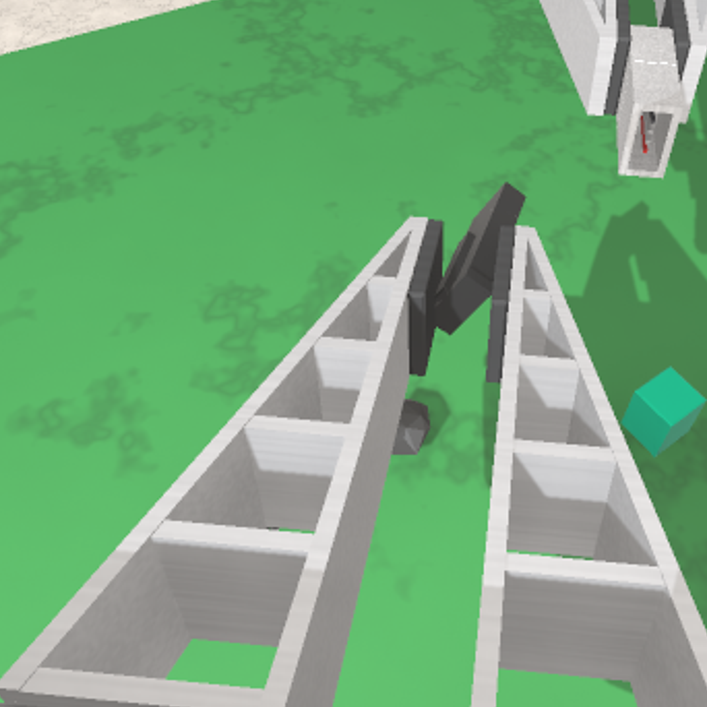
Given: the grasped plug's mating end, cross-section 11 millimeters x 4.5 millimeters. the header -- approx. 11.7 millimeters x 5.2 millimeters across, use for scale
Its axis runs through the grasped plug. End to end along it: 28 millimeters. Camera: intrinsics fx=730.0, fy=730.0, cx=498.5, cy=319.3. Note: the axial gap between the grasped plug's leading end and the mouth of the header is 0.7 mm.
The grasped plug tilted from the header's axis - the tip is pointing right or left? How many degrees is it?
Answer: right, 8 degrees
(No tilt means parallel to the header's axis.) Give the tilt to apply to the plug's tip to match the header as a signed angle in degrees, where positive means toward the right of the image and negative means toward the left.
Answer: -8°
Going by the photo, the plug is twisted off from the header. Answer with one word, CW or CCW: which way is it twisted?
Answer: CW
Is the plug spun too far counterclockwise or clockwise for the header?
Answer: Clockwise
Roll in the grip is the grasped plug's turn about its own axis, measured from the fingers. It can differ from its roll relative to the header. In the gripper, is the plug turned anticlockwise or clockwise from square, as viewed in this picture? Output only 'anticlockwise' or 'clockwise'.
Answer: clockwise
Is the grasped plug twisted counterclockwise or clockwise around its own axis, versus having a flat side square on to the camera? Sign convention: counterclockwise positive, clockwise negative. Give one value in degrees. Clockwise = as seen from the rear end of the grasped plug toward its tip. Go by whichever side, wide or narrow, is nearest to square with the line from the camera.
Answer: -16
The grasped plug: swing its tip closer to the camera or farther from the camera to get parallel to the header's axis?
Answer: closer
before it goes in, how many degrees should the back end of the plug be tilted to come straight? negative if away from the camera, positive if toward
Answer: -8°
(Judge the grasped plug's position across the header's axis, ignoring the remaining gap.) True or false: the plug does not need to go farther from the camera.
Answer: True
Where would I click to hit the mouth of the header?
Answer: [649, 142]
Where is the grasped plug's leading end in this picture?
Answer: [499, 207]
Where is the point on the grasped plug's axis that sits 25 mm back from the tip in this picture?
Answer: [462, 295]
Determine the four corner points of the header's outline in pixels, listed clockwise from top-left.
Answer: [640, 110], [673, 113], [657, 172], [627, 169]
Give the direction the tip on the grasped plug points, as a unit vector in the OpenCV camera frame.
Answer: [0.23, -0.66, 0.71]
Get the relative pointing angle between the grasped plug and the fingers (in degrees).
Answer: 10 degrees
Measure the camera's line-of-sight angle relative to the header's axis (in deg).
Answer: 37 degrees
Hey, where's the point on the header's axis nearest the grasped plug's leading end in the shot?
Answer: [649, 145]
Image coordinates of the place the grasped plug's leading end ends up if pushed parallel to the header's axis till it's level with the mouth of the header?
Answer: [499, 204]
